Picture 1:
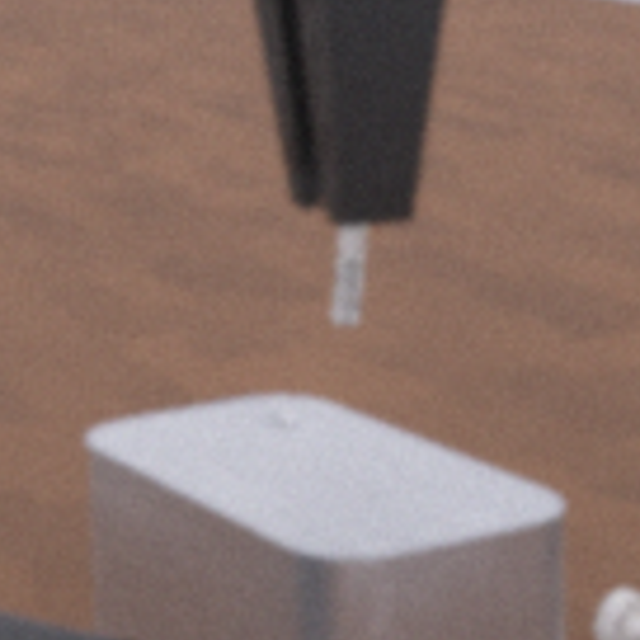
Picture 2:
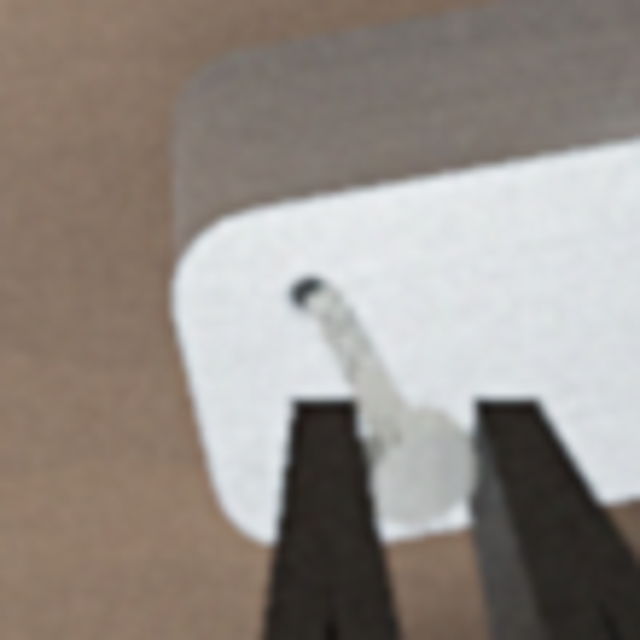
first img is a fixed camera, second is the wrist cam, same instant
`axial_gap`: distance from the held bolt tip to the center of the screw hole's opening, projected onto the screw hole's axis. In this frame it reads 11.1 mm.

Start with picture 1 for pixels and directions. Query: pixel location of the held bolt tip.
(345, 319)

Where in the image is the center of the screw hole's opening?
(283, 420)

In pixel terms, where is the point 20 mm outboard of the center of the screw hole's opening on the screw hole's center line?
(279, 250)

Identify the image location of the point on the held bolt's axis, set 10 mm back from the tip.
(351, 241)

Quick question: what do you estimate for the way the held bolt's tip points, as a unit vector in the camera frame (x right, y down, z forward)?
[-0.03, 0.90, 0.44]

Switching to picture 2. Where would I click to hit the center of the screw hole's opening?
(310, 298)

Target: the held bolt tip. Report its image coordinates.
(326, 304)

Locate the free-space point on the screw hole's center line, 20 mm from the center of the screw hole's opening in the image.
(337, 494)

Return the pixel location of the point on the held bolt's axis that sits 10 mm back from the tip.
(381, 402)

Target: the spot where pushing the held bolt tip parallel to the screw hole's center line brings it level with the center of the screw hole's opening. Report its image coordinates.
(312, 209)

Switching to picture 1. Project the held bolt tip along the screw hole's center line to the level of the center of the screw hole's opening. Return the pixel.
(346, 412)

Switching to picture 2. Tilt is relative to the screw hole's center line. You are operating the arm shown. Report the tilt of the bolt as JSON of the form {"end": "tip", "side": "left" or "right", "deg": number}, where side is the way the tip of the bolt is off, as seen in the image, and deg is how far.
{"end": "tip", "side": "left", "deg": 15}

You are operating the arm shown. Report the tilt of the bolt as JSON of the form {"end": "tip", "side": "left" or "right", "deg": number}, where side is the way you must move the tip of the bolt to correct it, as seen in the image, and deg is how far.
{"end": "tip", "side": "right", "deg": 15}

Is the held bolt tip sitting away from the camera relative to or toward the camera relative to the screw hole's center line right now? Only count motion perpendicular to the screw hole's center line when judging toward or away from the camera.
toward

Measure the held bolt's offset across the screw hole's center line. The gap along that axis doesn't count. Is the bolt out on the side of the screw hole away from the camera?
No

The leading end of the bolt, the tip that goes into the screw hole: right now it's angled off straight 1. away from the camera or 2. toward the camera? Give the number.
2

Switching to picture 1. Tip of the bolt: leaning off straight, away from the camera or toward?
Away
